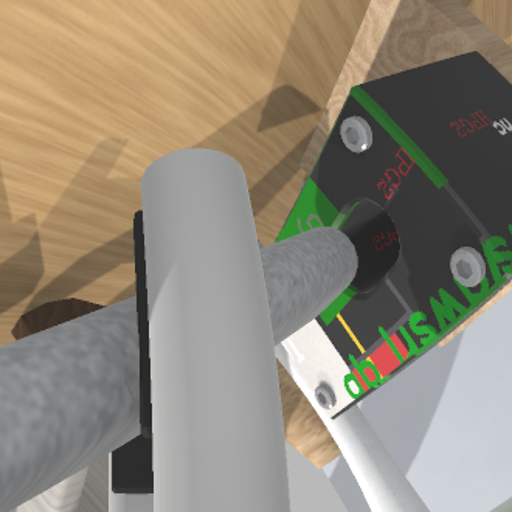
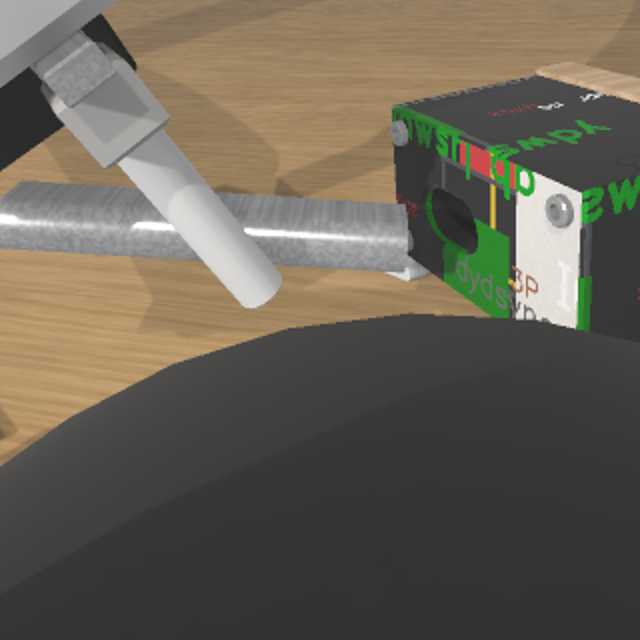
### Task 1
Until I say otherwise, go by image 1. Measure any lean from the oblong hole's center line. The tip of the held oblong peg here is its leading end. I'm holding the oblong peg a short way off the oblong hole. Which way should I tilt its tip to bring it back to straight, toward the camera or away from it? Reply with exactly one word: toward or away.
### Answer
toward

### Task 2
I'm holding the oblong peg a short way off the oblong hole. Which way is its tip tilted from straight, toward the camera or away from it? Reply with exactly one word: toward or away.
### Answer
away

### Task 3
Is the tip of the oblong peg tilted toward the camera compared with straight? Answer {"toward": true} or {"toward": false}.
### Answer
{"toward": false}

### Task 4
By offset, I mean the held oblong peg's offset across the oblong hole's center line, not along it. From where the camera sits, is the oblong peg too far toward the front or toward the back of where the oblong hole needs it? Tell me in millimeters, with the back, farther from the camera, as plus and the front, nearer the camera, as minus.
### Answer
+1.1 mm

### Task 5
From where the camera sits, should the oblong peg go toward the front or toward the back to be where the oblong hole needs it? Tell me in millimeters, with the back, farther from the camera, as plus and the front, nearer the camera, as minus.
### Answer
-1.1 mm
